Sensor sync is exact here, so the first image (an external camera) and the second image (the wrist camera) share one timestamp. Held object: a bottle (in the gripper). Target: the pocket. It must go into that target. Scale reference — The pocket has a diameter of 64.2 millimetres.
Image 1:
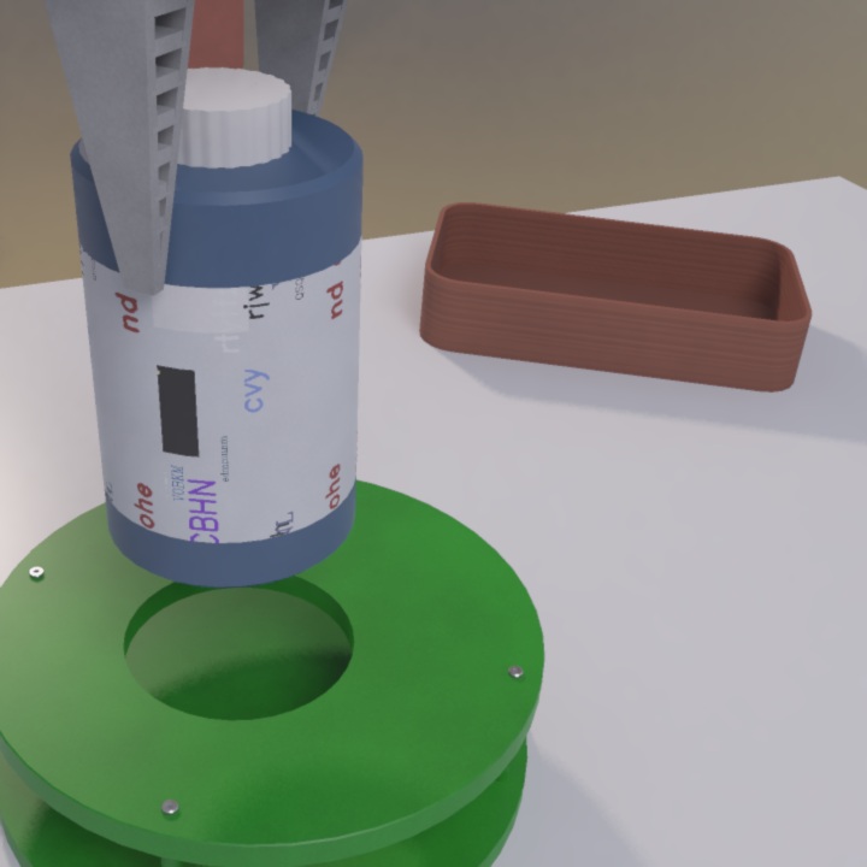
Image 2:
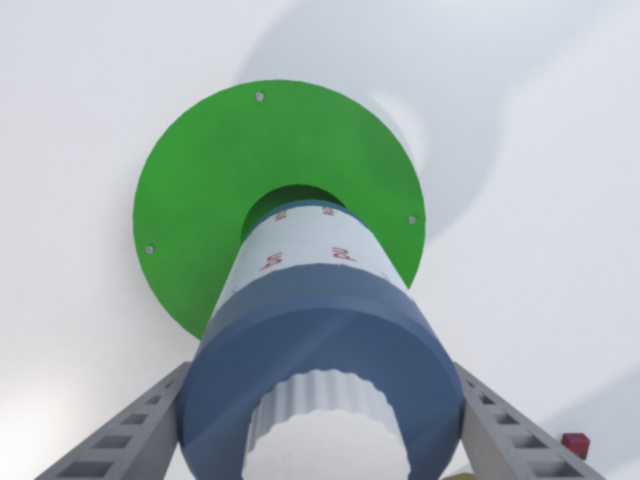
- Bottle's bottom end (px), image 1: [233, 516]
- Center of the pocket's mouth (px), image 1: [240, 638]
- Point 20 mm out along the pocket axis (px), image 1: [240, 582]
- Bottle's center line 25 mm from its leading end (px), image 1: [230, 434]
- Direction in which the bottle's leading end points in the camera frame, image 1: [-0.05, 0.85, 0.52]
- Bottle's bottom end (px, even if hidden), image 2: [310, 268]
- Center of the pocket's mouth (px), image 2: [299, 242]
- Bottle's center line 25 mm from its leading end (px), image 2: [312, 291]
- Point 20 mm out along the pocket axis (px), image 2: [299, 253]
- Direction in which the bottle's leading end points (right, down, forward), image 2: [-0.05, -0.29, 0.96]
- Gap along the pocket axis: 45.4 mm
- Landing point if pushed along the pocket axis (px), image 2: [308, 242]
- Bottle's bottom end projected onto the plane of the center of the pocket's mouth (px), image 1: [233, 649]
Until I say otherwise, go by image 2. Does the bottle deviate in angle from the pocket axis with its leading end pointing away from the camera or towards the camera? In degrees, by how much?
2° towards
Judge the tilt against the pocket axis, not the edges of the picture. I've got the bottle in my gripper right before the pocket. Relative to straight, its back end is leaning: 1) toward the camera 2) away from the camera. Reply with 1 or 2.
2
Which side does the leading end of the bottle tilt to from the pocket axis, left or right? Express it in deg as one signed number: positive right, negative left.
0
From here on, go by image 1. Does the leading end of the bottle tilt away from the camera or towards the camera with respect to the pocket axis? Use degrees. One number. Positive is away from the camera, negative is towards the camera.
-1
